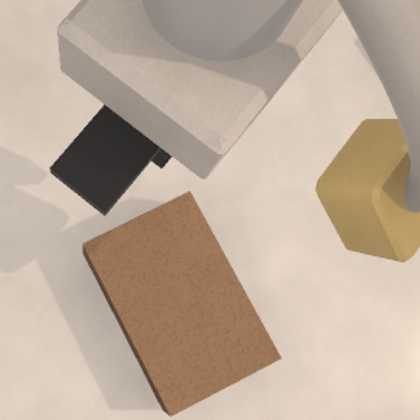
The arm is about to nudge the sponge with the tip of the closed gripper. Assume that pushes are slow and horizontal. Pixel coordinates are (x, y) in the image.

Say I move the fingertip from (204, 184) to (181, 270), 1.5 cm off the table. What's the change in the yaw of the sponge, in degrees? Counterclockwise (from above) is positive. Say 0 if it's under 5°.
21
